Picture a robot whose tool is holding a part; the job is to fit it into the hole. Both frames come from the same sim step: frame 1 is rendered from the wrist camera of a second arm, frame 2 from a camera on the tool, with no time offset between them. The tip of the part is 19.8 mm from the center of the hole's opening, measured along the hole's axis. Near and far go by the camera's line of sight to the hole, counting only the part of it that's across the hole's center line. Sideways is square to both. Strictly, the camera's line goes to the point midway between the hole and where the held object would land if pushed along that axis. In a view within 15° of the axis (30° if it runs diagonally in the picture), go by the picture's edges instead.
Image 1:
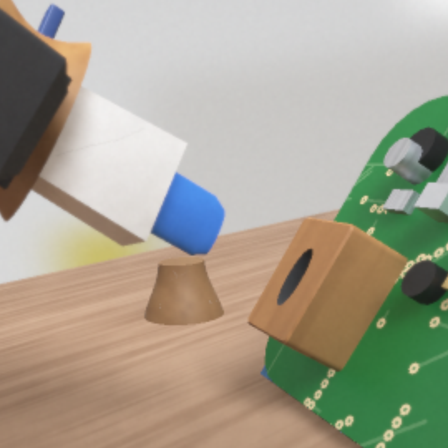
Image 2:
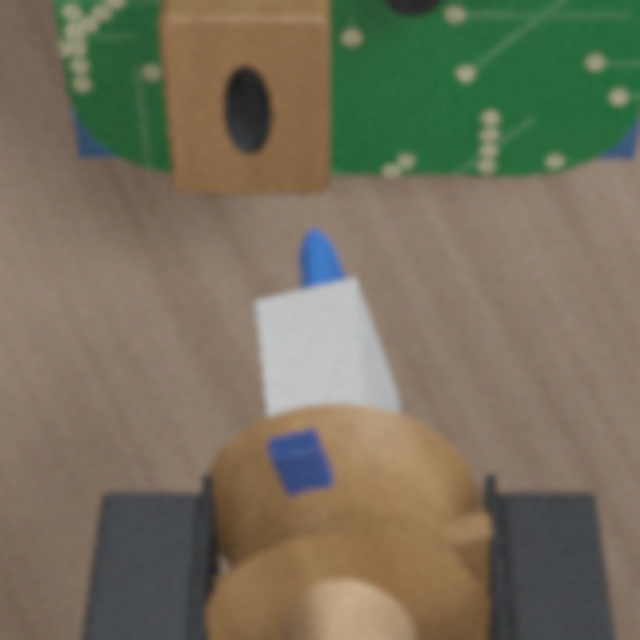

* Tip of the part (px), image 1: (214, 232)
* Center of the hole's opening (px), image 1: (294, 277)
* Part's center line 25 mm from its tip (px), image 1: (71, 148)
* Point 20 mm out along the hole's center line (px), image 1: (199, 223)
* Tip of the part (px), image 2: (322, 259)
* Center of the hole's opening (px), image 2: (247, 111)
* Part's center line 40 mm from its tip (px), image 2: (351, 626)
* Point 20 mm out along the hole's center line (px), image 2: (239, 255)
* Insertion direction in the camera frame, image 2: [-0.01, -0.77, 0.64]
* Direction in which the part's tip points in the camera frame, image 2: [-0.07, -0.76, 0.65]
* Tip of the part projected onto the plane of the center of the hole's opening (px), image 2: (324, 117)
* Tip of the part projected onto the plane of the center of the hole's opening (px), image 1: (314, 288)
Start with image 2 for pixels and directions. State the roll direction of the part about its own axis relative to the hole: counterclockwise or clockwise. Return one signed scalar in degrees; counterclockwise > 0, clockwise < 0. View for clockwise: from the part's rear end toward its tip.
+14.7
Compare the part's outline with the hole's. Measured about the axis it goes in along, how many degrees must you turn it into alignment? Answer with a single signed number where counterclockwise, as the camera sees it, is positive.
-14.7 degrees
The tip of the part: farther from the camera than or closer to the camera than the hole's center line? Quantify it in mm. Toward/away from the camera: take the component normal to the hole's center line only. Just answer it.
0 mm
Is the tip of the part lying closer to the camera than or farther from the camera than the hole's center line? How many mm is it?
0 mm
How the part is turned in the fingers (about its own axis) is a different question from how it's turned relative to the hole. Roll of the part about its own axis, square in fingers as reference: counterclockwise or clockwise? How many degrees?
Counterclockwise, 14.7°
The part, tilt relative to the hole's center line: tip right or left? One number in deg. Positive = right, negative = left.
-3.6
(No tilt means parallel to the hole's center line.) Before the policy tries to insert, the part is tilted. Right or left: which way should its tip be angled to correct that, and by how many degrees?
Right, 3.6 degrees
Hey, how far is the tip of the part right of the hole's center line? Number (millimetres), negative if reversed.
+7
